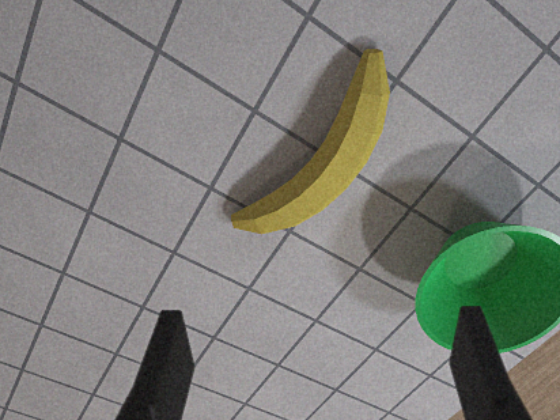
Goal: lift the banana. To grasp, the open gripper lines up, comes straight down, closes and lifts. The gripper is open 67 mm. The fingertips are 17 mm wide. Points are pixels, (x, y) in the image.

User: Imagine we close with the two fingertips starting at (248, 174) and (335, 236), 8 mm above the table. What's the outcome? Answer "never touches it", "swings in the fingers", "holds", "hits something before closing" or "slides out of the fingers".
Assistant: holds
